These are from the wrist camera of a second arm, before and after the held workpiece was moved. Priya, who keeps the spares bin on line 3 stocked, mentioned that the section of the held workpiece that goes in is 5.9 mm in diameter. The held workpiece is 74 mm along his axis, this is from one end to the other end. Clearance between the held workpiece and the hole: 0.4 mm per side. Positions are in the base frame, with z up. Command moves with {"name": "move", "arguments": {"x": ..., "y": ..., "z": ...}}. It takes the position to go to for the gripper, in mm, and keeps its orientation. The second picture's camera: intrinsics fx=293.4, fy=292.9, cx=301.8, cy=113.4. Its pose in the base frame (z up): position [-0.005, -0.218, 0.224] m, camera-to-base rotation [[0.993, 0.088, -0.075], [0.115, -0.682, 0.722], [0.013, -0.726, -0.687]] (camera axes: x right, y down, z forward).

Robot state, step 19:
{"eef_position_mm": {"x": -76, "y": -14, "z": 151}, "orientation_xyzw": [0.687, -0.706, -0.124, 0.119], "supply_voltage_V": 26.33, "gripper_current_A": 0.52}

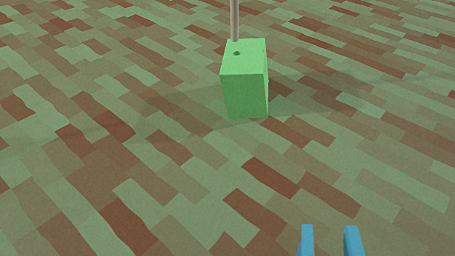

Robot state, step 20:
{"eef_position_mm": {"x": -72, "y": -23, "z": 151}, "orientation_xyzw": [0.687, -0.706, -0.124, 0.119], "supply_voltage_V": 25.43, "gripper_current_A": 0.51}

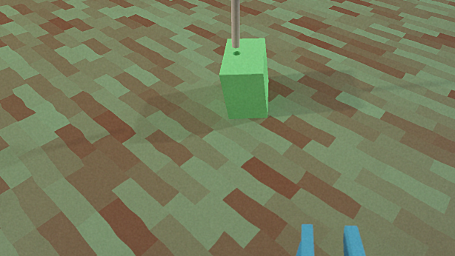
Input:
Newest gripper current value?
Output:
0.51 A

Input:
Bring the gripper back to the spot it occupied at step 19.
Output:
{"name": "move", "arguments": {"x": -76, "y": -14, "z": 151}}

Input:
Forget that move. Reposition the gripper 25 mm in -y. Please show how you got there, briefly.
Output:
Now at {"x": -72, "y": -23, "z": 151}
Move by {"x": 0, "y": -25, "z": 0}
x: -72 + 0 = -72
y: -23 - 25 = -48
z: 151 + 0 = 151
So: {"name": "move", "arguments": {"x": -72, "y": -48, "z": 151}}
